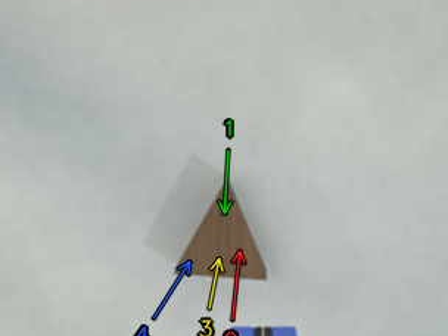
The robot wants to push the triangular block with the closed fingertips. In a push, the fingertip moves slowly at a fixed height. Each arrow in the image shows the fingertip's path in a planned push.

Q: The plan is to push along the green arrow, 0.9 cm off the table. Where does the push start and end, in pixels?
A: From (228, 149) to (224, 213)

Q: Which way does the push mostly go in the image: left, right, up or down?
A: down

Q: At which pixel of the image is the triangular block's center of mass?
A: (222, 242)

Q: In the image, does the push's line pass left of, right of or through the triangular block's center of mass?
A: Through it

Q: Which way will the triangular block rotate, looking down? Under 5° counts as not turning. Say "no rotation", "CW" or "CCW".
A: no rotation
